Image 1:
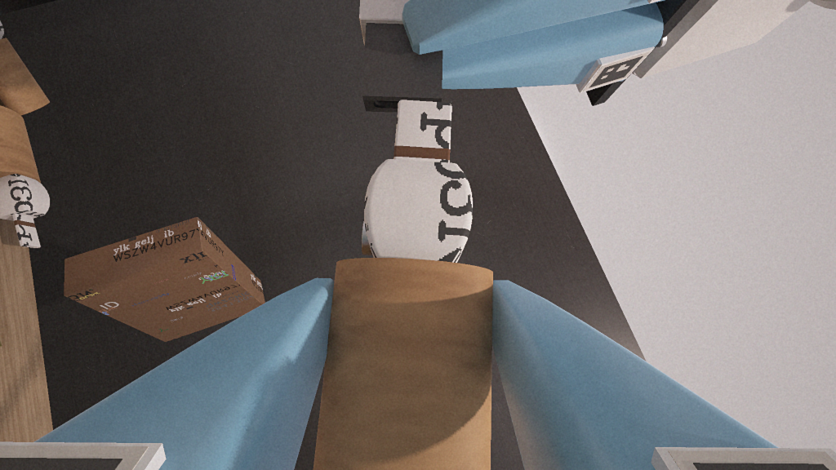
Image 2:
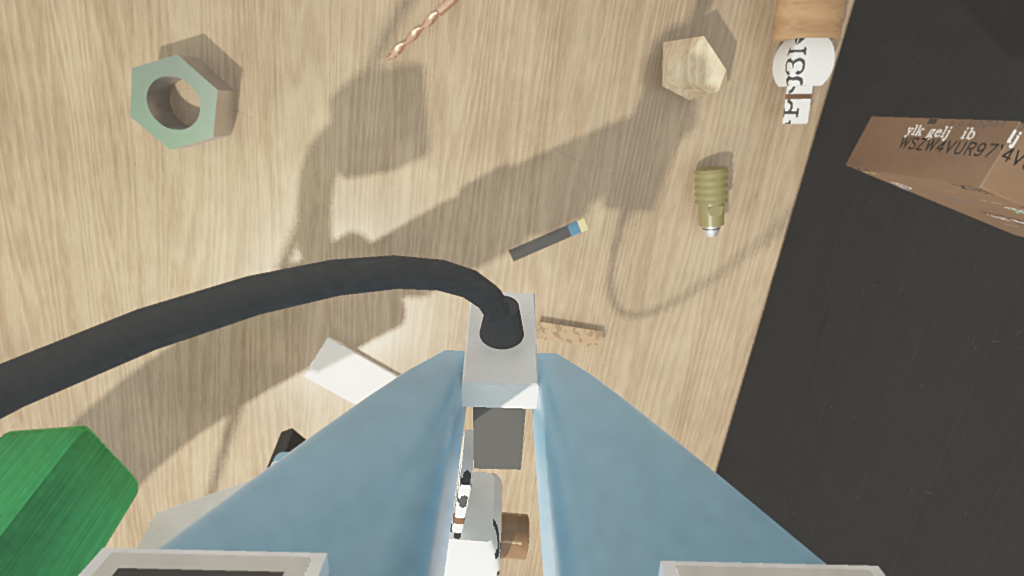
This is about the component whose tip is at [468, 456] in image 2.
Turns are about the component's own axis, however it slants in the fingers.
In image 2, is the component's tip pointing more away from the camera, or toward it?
Toward
